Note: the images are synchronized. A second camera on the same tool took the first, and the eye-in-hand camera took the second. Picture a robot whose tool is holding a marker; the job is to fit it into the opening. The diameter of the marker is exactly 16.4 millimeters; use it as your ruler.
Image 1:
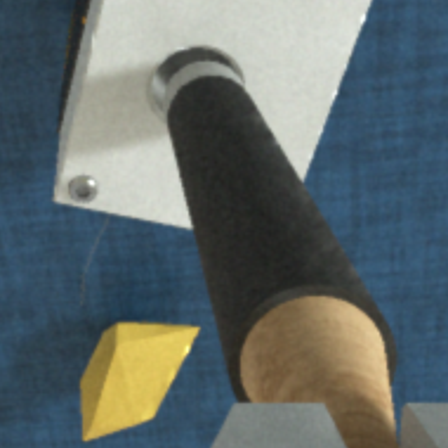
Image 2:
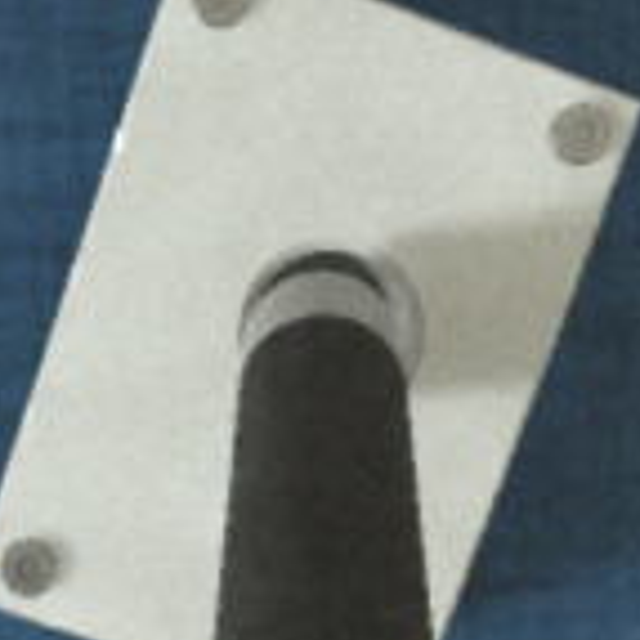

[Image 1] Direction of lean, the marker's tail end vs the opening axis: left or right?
right
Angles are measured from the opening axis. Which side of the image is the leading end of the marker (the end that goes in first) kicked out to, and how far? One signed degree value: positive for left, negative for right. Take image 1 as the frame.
4°
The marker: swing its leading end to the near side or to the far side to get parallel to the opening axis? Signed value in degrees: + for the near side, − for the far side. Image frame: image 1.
+15
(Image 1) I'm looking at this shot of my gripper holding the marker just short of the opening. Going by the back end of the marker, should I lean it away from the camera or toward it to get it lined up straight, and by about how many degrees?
Away from the camera, 15°
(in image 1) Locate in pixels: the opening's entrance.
(195, 89)
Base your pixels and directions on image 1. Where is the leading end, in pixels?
(204, 101)
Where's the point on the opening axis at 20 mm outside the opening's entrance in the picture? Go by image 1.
(200, 140)
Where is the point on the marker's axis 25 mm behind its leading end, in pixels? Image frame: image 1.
(217, 133)
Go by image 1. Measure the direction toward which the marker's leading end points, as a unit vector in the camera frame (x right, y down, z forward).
[0.00, -0.28, 0.96]
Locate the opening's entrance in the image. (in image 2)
(332, 334)
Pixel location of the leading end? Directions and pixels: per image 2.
(322, 346)
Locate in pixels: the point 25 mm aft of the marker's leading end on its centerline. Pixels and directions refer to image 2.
(322, 433)
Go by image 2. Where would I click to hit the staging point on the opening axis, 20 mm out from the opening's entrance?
(346, 343)
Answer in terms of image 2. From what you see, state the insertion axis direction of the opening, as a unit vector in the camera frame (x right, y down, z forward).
[-0.06, -0.22, 0.97]
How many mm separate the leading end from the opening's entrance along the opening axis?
7.0 mm
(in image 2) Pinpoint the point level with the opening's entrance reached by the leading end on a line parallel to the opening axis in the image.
(318, 343)
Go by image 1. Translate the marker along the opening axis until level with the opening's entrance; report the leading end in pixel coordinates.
(202, 84)
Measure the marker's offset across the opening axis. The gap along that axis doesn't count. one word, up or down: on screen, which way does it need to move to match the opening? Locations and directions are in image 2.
up
